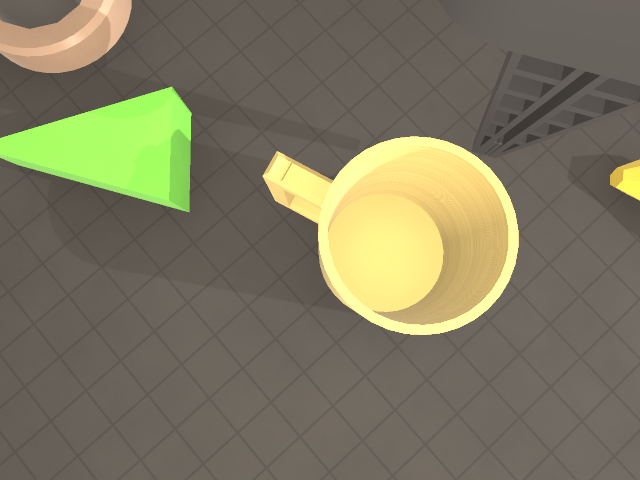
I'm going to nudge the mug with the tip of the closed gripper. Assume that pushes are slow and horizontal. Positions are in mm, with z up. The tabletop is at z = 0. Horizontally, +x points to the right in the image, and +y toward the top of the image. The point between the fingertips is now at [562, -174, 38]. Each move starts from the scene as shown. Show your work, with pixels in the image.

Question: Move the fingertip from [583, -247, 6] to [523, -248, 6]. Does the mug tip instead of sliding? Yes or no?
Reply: Center of mass: [383, 239]
Path: [506, 298] to [395, 301]
The push is 6 mm up, and the edge of the base is 30 mm past the center of mass.
Tipping takes table friction over about 5.0, and most tables have less.
Answer: No

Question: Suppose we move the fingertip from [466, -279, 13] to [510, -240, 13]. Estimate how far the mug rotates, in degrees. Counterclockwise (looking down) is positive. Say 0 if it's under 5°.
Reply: Center of mass: [383, 239]
Path: [289, 362] to [373, 287]
Looking along the push, its line passes 15 mm right of the center of mass.
Pushing on the right turns it counterclockwise.
Answer: 21

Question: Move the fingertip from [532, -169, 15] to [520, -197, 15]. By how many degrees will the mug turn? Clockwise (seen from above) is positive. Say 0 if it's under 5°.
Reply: Center of mass: [383, 239]
Path: [411, 154] to [391, 204]
Looking along the push, its line passes 1 mm right of the center of mass.
That leaves almost no lever to turn it.
Answer: 0

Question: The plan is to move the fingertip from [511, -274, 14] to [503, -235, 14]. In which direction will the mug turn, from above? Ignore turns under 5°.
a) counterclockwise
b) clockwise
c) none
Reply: Center of mass: [383, 239]
Path: [377, 352] to [361, 277]
Looking along the push, its line passes 12 mm left of the center of mass.
Pushing on the left turns it clockwise.
Answer: b

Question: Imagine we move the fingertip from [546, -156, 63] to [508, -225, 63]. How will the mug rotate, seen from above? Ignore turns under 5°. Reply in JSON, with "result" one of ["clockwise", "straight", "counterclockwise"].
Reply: Center of mass: [383, 239]
Path: [470, 86] to [385, 248]
The line of the push goes through the center of mass.
That leaves almost no lever to turn it.
Answer: {"result": "straight"}
